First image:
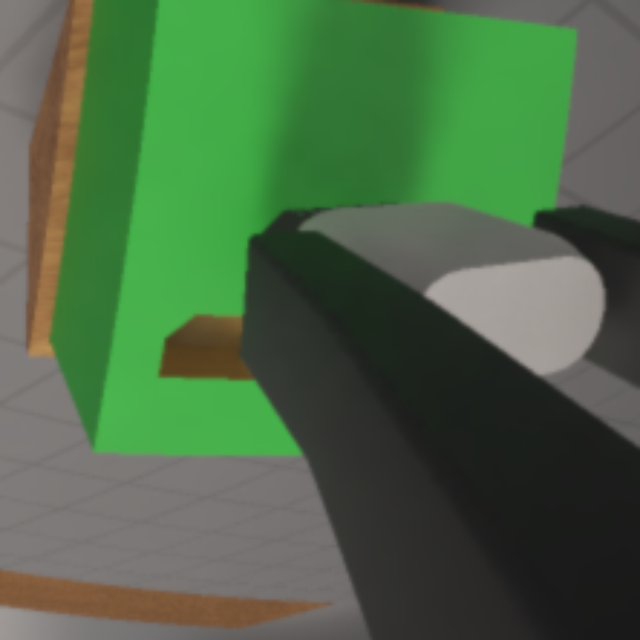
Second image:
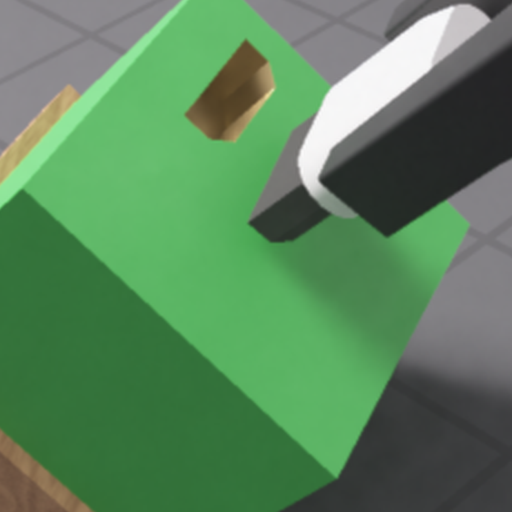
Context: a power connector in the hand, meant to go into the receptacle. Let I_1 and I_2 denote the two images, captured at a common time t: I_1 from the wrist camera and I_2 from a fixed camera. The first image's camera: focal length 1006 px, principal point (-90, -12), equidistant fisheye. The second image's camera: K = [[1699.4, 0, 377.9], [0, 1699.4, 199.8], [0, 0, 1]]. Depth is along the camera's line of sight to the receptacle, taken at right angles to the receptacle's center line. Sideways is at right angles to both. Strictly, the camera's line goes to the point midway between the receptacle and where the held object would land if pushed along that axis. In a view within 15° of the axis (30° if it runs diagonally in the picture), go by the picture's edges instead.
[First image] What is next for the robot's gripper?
Turn the power connector 6° clockwise, as seen from its tail end. Shift the power connector 10 mm to the left and 14 mm toward the bottom of the picture. Then slide it straight in.
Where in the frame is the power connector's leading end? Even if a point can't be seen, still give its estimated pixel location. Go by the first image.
(338, 237)
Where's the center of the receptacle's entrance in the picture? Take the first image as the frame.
(249, 348)
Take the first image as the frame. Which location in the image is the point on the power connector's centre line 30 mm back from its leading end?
(458, 297)
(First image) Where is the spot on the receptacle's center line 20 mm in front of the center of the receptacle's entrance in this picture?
(307, 409)
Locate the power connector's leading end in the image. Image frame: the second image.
(288, 192)
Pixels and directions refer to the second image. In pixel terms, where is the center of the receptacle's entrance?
(235, 94)
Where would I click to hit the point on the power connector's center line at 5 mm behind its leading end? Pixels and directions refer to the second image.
(308, 177)
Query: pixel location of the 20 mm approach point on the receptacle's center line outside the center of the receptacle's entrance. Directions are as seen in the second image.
(315, 26)
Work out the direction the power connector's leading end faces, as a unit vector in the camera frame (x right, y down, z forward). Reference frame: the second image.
[-0.65, 0.44, 0.63]
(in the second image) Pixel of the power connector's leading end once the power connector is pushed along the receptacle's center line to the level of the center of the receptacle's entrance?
(283, 196)
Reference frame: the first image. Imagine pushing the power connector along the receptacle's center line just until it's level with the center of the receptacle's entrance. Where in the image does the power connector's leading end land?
(334, 235)
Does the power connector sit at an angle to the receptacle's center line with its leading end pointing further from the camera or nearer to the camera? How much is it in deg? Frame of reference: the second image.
Nearer, 1°
